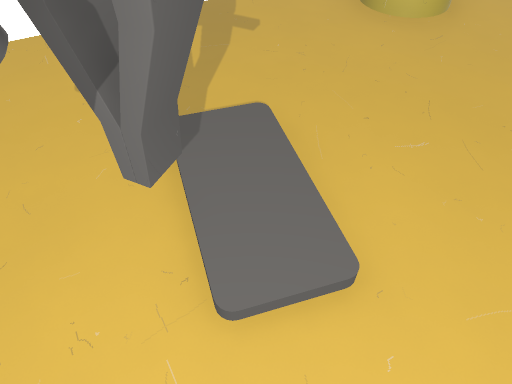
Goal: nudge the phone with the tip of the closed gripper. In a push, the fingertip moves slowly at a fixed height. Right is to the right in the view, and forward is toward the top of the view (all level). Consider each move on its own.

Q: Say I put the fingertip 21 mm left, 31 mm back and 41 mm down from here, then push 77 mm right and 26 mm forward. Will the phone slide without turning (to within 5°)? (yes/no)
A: no

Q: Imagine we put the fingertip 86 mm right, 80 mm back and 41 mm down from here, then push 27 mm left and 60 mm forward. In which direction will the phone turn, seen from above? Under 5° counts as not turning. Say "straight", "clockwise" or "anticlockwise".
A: straight

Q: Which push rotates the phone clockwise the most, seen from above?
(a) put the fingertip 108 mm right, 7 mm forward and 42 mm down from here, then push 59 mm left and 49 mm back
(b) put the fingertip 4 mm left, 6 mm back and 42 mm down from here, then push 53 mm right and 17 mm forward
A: (a)
